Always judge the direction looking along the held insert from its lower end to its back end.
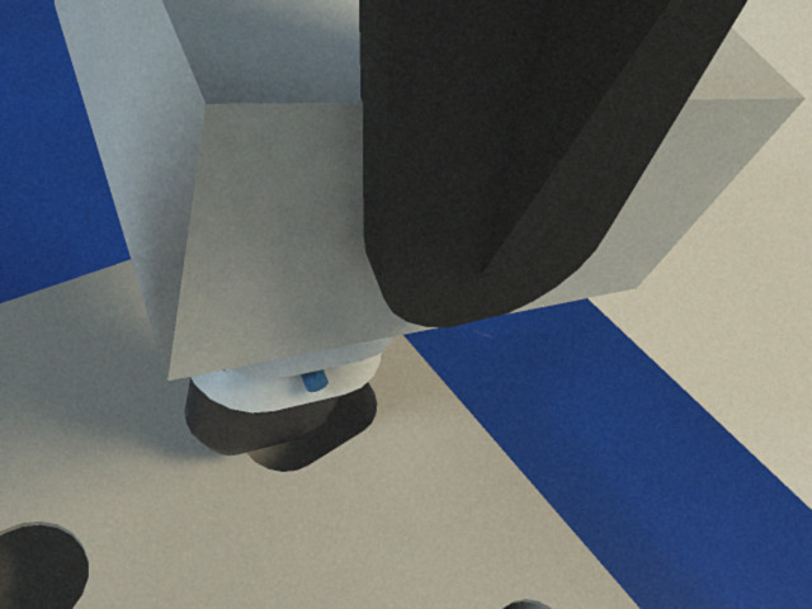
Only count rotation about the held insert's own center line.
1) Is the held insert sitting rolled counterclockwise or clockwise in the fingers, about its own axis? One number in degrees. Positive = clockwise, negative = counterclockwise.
+5
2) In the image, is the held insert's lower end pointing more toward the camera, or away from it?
Away
